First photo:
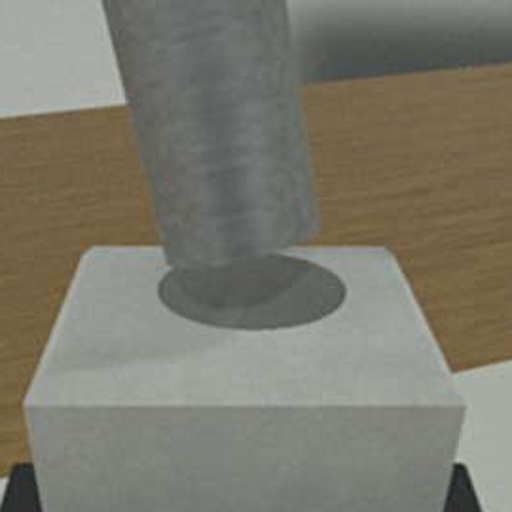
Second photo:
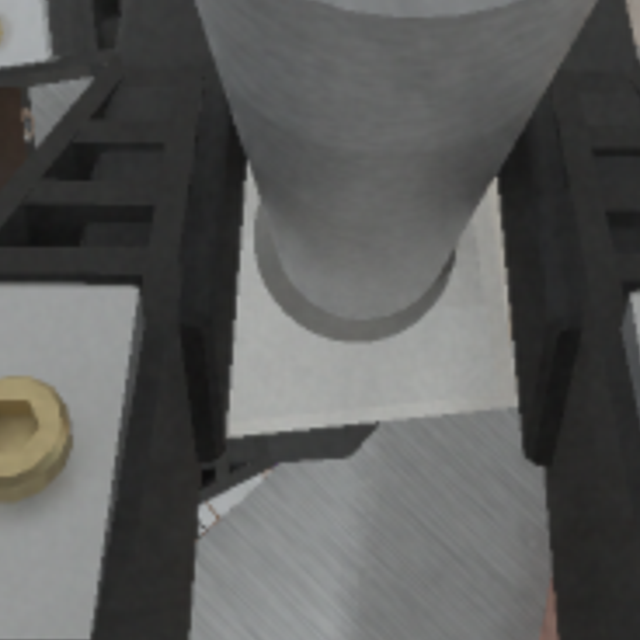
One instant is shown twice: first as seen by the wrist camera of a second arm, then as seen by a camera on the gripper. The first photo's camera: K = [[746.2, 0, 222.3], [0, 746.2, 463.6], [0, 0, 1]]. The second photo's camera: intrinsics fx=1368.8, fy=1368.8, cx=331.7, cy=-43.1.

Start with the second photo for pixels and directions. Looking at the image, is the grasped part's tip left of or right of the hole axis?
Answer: right
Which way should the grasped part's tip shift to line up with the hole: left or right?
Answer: left
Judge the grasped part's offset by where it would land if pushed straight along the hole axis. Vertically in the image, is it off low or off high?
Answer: High
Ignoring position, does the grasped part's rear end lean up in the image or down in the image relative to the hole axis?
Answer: up
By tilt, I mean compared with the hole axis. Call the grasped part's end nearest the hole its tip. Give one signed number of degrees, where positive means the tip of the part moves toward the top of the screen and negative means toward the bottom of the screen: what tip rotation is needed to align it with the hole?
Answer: 14
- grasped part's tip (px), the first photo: (242, 244)
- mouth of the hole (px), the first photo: (251, 287)
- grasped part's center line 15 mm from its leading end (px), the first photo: (213, 97)
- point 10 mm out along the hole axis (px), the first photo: (253, 197)
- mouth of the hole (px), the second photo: (353, 237)
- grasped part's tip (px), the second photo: (362, 229)
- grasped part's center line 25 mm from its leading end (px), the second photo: (366, 185)
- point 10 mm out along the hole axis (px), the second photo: (339, 247)
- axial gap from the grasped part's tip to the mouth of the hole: 4 mm
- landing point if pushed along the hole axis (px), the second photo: (367, 225)
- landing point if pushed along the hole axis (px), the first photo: (242, 281)
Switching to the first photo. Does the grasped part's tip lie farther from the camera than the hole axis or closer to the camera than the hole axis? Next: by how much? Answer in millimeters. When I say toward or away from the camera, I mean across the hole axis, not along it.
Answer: 2 mm farther
